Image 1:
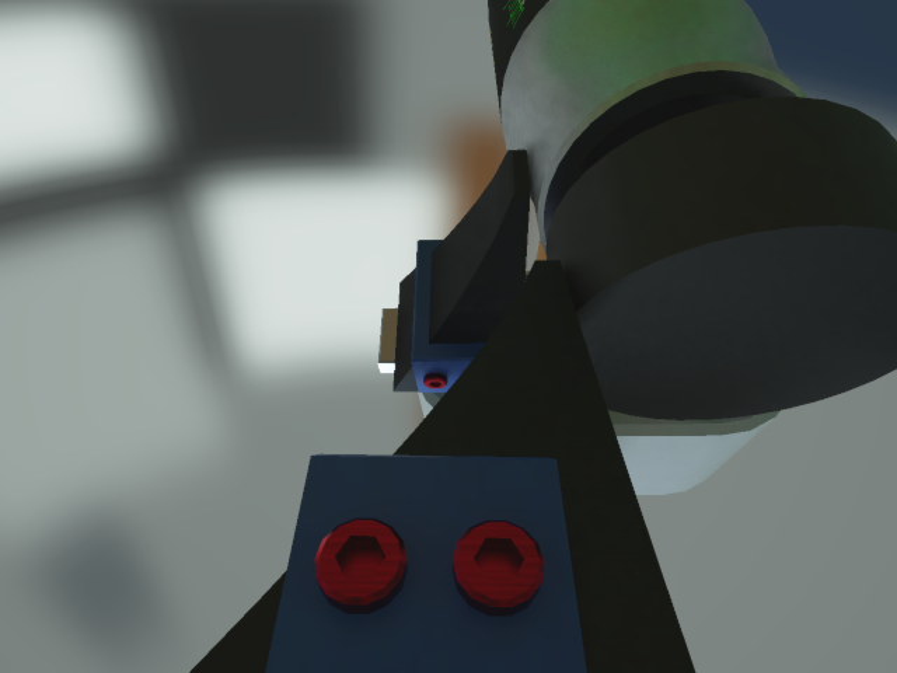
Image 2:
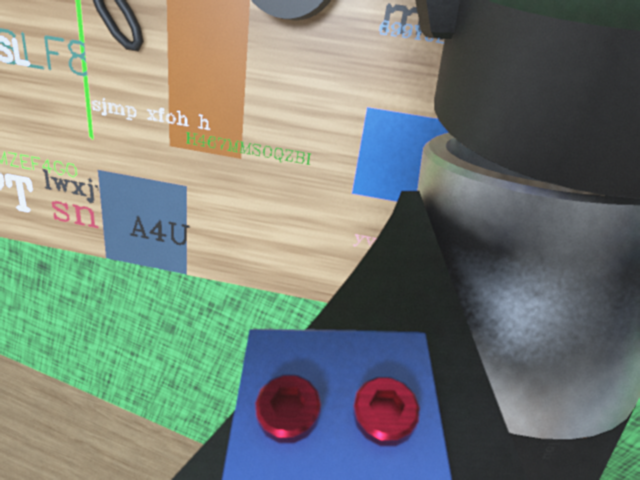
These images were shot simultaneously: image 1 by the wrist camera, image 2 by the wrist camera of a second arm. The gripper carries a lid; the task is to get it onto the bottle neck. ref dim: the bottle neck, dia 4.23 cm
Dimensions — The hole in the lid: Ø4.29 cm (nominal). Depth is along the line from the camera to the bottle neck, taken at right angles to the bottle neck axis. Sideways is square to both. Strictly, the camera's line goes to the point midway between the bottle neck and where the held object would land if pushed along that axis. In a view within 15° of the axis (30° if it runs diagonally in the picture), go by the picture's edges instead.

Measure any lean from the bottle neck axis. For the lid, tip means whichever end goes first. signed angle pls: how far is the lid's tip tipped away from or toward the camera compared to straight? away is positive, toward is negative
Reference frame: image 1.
-12°
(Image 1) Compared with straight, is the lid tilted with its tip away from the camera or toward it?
It's tilted with its tip toward the camera.
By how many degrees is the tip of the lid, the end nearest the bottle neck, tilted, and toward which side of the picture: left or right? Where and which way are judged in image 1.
10° to the right
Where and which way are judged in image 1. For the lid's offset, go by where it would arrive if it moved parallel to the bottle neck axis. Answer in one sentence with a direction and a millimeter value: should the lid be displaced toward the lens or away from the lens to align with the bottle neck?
It should be displaced 2 mm toward the lens.
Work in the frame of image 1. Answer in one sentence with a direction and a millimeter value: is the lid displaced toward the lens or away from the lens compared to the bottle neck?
It is displaced 2 mm away from the lens.
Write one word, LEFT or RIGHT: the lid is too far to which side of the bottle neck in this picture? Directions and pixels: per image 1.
RIGHT
